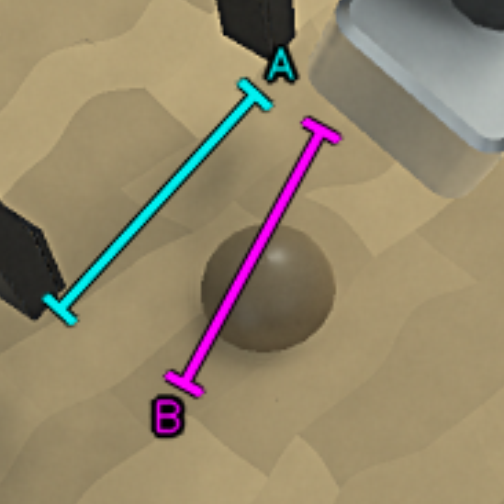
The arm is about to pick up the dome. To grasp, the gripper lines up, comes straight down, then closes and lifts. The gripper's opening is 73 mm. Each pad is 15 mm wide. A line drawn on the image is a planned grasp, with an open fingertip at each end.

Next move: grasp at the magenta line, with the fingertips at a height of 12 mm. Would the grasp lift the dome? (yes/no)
no
